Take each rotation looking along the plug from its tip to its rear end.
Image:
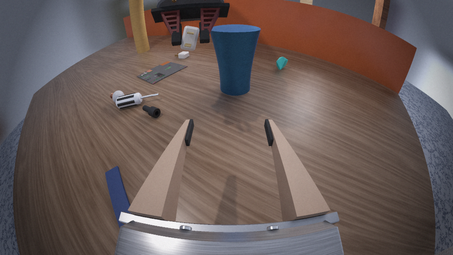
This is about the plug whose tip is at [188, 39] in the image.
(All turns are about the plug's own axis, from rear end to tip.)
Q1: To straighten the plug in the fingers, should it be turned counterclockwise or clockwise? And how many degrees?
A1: counterclockwise, 15°
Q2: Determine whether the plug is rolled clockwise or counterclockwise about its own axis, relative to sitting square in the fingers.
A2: clockwise
